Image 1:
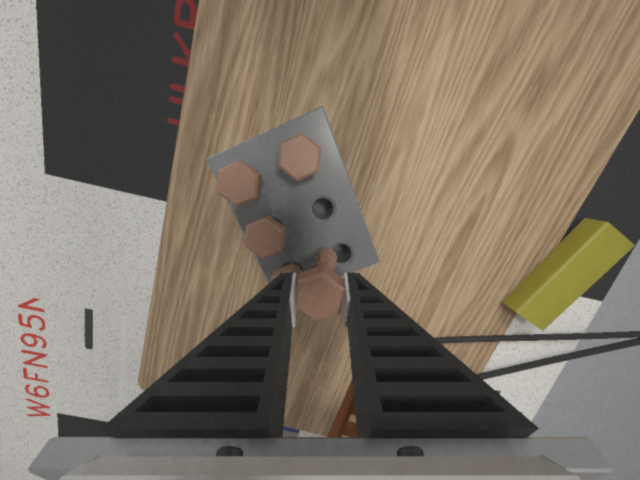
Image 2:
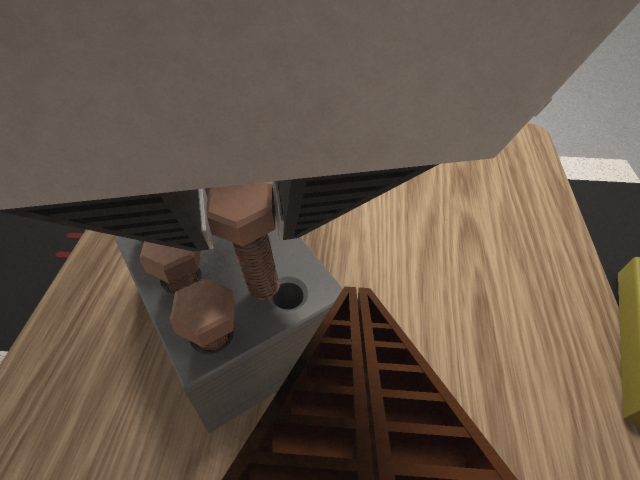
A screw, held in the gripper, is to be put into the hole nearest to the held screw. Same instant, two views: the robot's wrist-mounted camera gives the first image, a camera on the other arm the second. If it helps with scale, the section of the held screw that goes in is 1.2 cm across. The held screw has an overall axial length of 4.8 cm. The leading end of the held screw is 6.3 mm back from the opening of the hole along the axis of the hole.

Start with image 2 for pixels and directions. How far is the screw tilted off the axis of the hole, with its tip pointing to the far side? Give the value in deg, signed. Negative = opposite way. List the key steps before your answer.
Tip at [263, 286]
30 mm back along its center line: [249, 236]
If it were straight, that would be at [258, 234]
The difference has a component of 0.6 px to the near side
At about 2.38 px/mm, that's 0.6 / 2.38 = 0.3 mm
Its back end leans asin(0.3 / 30) = 1° that way, so its tip points to the far side
Answer: 1
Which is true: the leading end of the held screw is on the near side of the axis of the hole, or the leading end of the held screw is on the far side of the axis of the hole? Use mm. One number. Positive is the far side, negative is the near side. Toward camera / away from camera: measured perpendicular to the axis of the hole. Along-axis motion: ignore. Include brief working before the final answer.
Image 2: tip at [263, 286], hole at [287, 293]
Image 1: tip at [326, 257], hole at [341, 254]
Let g be the gap along the axis, d the offset away from image 2's camera, and s the offset to the right in image 2
s ≈ -8.8 mm
In image 2 it looks 2.8 mm out along the axis: 0.54 g + 0.84 d + 0.04 s = 2.8
In image 1 it looks -0.4 mm out along the axis: 0.33 g - 0.89 d + 0.3 s = -0.4
Solving: g = 6.2 mm, d = -0.2 mm
Answer: -0.2
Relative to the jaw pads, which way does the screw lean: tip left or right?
right
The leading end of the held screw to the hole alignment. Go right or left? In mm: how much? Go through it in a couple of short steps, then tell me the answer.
Tip at [263, 286], hole at [287, 293]
Gap along the axis ≈ 6.3 mm
Pushed straight in, it lands at [264, 295]
Its miss has a component of 22.9 px left
Scale that way ≈ 2.6 px/mm
Offset = 22.9 / 2.6 = 8.8 mm
Answer: right, 8.8 mm
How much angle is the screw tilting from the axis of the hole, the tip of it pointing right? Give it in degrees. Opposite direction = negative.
5
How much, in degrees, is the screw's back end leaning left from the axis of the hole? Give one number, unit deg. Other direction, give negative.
5
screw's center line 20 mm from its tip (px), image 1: [324, 271]
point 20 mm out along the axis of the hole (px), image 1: [344, 267]
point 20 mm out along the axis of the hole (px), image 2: [286, 262]
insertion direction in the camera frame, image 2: [-0.04, 0.64, 0.77]
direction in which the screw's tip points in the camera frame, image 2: [0.05, 0.62, 0.78]
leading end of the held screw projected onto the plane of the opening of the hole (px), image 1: [326, 253]
